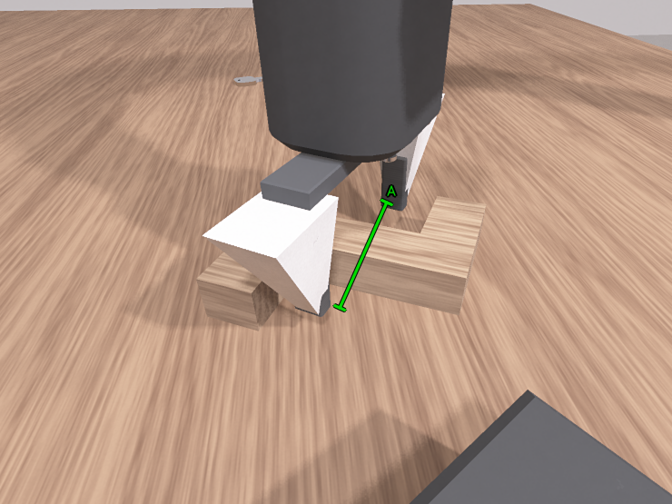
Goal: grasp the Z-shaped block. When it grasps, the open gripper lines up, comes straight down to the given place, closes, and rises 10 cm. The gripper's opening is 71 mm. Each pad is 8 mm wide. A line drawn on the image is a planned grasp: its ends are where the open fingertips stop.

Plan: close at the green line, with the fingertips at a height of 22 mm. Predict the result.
The fingers miss it, and close on air.
